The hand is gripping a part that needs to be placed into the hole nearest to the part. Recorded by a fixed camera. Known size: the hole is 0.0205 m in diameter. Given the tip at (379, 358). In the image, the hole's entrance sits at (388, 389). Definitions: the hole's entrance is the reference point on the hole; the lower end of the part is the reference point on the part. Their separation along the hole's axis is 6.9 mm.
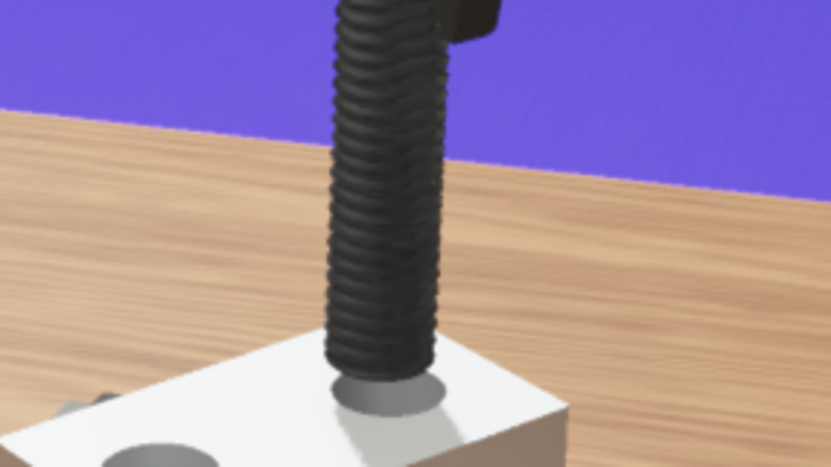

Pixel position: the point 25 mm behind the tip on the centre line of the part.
(384, 226)
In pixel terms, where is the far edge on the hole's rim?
(389, 363)
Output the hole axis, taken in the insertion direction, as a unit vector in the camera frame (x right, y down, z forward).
[0.01, 0.90, 0.44]
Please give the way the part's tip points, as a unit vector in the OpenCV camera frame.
[-0.01, 0.90, 0.43]
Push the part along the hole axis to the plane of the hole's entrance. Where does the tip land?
(378, 394)
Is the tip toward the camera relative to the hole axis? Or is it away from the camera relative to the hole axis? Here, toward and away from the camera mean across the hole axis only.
Toward
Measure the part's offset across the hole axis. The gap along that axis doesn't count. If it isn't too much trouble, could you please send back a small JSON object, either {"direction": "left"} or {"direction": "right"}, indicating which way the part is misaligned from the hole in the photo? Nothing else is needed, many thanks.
{"direction": "left"}
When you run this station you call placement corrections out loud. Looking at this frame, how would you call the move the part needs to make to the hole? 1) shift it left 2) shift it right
2
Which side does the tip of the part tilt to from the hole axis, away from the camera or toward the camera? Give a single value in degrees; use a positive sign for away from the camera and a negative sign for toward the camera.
-0.2
